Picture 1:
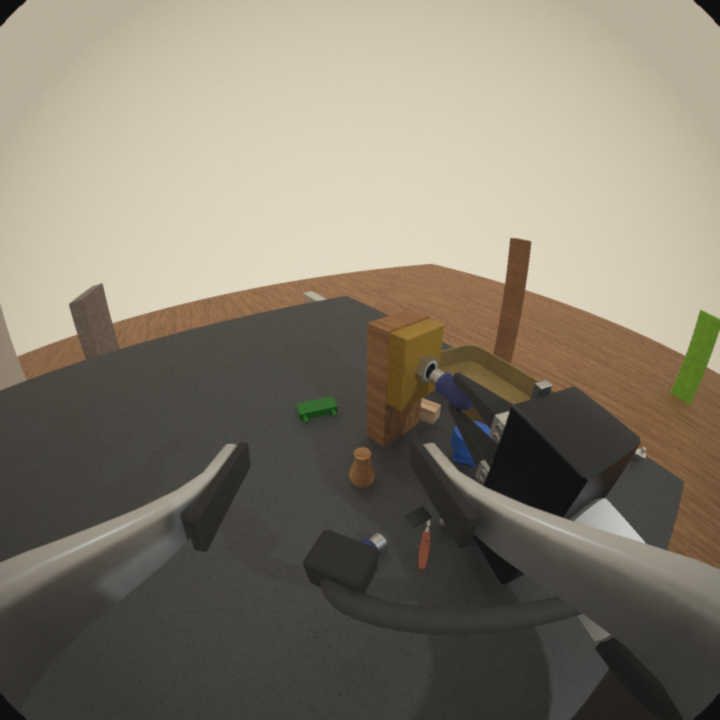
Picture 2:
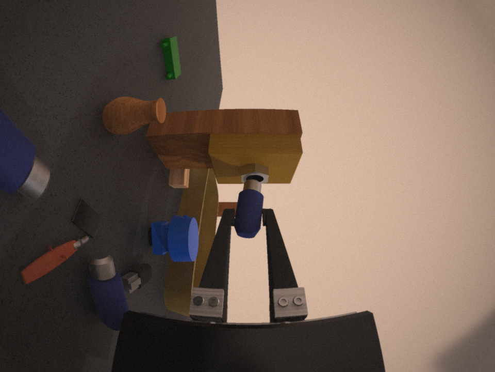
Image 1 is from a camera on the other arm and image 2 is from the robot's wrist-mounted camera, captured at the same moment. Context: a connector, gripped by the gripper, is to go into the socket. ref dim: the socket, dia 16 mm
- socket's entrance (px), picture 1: [430, 370]
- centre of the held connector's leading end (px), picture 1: [432, 374]
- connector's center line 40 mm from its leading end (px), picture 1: [463, 397]
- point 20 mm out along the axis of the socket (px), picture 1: [447, 378]
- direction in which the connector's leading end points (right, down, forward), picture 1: [-0.55, -0.49, 0.67]
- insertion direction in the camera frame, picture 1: [-0.66, -0.35, 0.67]
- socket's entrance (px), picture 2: [254, 179]
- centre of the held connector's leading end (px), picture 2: [253, 182]
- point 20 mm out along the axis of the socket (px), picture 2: [255, 199]
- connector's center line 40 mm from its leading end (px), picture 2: [247, 224]
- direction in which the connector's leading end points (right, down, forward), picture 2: [0.13, -0.84, 0.52]
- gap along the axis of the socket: 4.1 mm
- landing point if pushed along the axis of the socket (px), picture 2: [252, 178]
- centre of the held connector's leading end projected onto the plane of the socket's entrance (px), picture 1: [429, 372]

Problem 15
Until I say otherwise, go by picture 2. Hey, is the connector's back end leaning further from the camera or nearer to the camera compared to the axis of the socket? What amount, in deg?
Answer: nearer, 7 deg

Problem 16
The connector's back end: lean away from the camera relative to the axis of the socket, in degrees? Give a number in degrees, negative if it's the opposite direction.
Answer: -7

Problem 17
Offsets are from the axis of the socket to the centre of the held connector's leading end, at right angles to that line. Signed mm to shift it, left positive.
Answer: -1.7 mm

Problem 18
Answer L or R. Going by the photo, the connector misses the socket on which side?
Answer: L

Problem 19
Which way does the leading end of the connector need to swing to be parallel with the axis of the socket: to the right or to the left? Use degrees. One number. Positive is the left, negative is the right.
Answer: 7

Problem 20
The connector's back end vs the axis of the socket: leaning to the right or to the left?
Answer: left

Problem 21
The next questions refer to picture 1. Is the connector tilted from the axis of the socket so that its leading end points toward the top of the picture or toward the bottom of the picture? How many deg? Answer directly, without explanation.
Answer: up, 10 deg

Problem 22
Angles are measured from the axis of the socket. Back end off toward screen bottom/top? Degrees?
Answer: Toward screen bottom, 10°
